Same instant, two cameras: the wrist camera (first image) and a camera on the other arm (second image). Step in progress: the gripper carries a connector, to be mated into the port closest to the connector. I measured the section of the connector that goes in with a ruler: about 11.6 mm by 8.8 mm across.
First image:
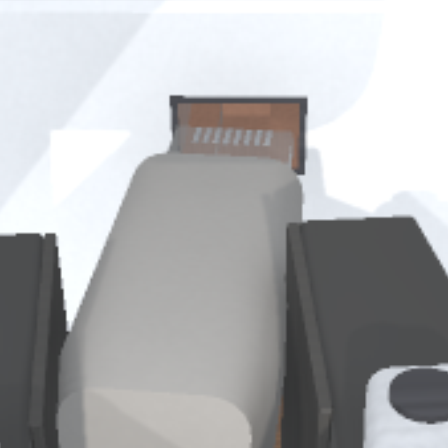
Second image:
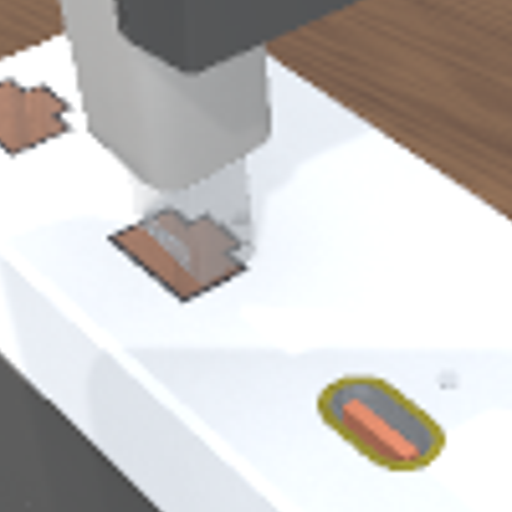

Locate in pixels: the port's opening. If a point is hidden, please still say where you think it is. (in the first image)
(238, 135)
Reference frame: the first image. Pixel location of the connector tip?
(234, 159)
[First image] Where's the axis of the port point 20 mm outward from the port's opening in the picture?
(225, 249)
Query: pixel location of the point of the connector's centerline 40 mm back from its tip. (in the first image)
(178, 374)
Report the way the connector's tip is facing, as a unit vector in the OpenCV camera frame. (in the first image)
[0.13, -0.62, 0.77]
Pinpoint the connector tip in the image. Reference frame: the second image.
(195, 240)
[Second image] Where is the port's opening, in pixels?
(176, 253)
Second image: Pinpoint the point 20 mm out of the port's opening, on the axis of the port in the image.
(166, 88)
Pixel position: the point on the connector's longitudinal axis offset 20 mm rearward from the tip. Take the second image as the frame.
(172, 88)
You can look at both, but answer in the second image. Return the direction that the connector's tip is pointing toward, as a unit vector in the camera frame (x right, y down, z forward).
[0.06, 0.63, 0.77]
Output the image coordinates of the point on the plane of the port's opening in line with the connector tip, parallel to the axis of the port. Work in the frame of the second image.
(196, 246)
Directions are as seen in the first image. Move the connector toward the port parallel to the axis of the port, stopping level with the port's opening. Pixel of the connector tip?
(235, 155)
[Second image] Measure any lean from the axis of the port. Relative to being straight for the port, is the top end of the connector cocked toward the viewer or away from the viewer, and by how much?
Toward the viewer, 6°
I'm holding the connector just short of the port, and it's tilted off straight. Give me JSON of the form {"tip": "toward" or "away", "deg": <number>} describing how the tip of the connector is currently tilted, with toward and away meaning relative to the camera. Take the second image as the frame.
{"tip": "away", "deg": 6}
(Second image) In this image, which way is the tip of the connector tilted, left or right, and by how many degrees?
Right, 4 degrees
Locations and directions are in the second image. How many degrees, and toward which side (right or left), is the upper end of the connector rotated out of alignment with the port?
4° to the left
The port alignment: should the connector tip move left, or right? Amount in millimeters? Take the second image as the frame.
left, 2.0 mm
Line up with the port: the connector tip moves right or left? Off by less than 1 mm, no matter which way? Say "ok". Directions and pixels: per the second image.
left
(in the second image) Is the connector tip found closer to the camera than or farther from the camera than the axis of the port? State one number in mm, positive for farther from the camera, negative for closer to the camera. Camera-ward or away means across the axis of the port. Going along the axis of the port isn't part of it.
+0.9
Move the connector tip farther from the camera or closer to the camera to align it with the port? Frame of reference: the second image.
closer
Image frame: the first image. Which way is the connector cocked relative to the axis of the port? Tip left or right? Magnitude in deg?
right, 3°
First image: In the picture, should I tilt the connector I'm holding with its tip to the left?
Yes
